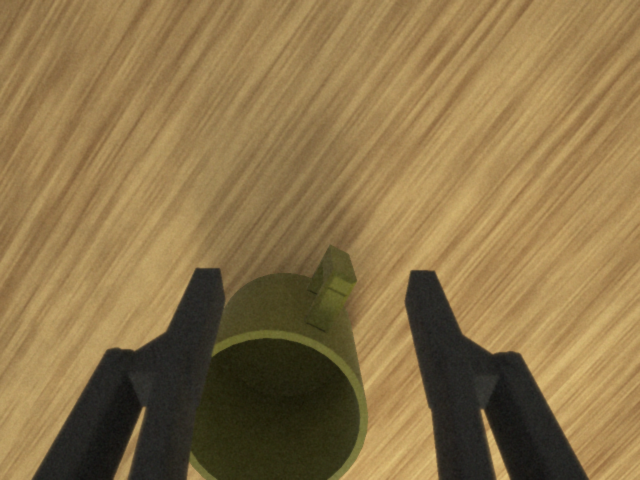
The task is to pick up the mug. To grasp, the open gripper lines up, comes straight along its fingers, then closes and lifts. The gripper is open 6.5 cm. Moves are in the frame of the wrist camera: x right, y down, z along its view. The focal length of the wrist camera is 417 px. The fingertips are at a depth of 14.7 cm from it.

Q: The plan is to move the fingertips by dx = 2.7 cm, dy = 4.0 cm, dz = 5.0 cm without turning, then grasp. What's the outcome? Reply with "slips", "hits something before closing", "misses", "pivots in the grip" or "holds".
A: holds

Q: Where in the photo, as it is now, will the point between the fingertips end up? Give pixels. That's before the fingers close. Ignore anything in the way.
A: [373, 359]

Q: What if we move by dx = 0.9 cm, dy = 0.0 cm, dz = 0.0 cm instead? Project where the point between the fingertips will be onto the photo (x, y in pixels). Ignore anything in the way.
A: [340, 286]

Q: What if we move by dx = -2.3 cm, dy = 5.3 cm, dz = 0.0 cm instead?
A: [249, 436]

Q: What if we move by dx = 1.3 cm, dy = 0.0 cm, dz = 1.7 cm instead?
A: [348, 281]

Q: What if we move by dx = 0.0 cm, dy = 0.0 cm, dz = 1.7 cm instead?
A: [316, 281]

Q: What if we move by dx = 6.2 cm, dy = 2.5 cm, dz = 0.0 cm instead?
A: [490, 357]

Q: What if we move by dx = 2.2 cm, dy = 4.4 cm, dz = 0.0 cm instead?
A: [378, 410]

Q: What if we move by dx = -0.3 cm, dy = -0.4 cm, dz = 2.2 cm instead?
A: [309, 270]

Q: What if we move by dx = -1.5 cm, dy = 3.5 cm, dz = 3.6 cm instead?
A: [282, 358]
